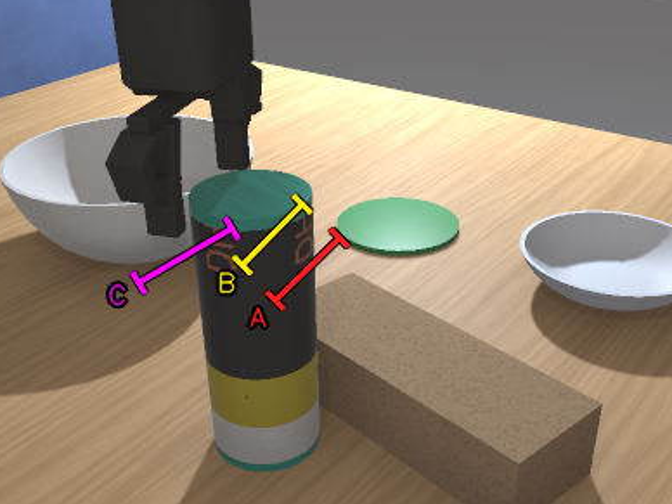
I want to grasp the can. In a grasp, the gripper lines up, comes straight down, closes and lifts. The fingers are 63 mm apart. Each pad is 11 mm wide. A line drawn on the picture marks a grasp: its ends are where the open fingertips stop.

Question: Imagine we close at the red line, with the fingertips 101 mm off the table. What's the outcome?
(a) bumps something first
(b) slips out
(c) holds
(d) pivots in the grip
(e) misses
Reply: b
